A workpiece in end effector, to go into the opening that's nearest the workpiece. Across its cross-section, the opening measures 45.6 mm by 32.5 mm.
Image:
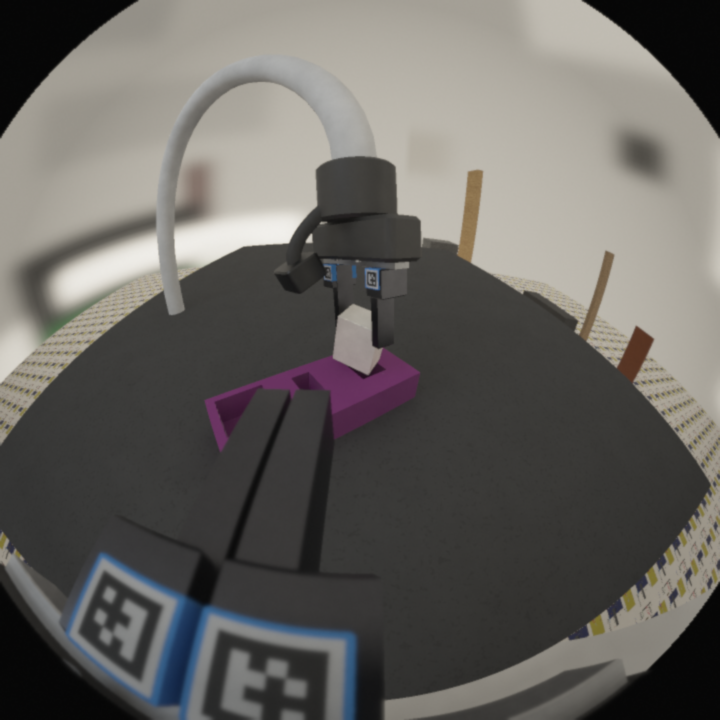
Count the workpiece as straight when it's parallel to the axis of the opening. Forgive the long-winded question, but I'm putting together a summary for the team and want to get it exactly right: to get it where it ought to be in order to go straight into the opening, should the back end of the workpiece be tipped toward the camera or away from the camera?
Away
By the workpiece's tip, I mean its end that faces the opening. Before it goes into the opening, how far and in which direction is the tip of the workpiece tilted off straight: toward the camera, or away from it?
9.5° away from the camera
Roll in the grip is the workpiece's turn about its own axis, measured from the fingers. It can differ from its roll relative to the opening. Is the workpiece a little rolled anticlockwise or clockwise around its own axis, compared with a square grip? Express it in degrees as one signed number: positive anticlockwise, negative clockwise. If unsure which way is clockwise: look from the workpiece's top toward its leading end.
+27.7
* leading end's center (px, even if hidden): (356, 358)
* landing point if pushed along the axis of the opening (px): (356, 364)
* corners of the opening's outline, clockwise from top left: (339, 359), (361, 351), (386, 369), (363, 379)
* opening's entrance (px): (362, 364)
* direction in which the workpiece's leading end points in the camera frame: [-0.16, 0.72, 0.67]
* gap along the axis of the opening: 7.2 mm
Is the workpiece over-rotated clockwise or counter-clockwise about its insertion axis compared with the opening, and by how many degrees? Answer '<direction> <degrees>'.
counter-clockwise 27.8
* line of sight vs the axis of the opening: 55.9°
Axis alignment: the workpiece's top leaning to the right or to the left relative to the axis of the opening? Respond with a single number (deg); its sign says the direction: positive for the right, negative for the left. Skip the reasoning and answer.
+6.9
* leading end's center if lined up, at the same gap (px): (362, 359)
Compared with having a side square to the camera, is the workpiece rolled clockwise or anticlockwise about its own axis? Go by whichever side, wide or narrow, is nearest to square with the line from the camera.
clockwise
